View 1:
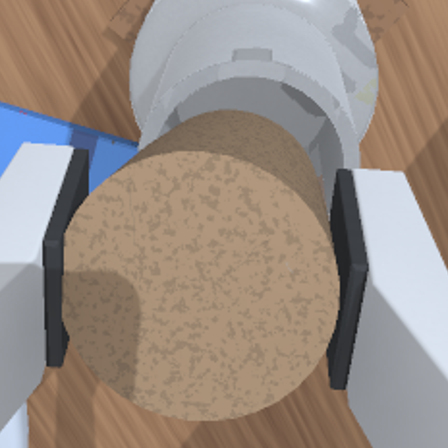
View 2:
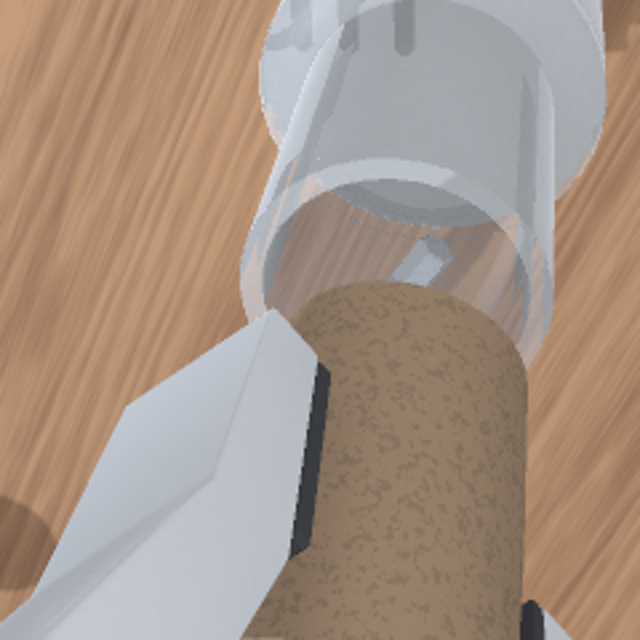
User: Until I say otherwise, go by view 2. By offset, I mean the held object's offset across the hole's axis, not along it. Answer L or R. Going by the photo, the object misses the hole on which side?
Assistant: R
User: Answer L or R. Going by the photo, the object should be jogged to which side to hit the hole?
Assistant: L
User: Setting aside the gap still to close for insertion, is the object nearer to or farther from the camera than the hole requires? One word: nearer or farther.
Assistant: farther
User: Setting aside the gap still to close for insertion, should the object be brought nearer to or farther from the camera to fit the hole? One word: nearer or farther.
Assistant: nearer
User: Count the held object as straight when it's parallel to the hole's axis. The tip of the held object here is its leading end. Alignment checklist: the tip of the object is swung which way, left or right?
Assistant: right
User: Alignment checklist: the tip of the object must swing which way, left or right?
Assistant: left
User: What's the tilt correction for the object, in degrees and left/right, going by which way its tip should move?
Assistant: 2.7° left
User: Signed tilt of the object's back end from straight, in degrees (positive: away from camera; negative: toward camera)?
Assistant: +8.4°
